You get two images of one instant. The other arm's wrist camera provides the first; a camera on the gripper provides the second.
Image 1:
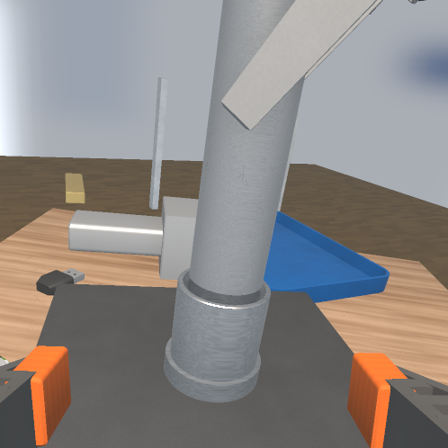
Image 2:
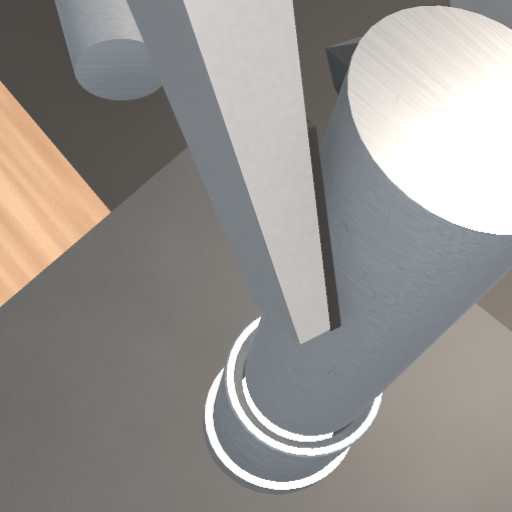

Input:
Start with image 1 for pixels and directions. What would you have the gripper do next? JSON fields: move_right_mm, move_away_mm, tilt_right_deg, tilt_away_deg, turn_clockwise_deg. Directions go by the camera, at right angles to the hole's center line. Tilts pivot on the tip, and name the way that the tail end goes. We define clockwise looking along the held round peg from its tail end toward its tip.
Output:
{"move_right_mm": -0.1, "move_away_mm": 0.0, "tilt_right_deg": 0, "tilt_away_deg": -1, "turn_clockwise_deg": 0}
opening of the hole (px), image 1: x=224, y=283
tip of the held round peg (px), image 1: x=225, y=277
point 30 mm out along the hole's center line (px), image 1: x=236, y=209
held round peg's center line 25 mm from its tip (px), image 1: x=235, y=215
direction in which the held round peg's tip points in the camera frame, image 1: [-0.13, 0.90, 0.41]
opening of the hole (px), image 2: x=307, y=378
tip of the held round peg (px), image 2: x=310, y=374
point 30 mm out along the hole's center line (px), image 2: x=339, y=330
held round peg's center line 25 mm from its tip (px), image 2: x=335, y=335
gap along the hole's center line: 2.7 mm
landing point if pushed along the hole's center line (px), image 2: x=307, y=377
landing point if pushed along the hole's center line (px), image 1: x=224, y=283
